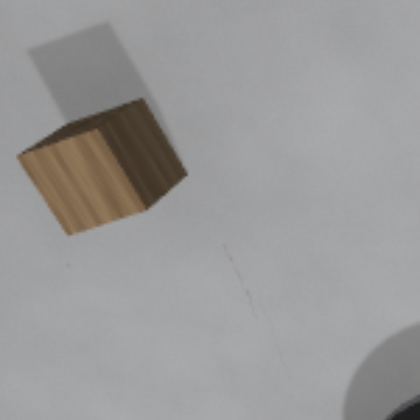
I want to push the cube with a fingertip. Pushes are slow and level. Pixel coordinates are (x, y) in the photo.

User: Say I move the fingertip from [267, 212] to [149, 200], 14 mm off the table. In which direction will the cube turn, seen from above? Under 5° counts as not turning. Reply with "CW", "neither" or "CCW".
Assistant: CW
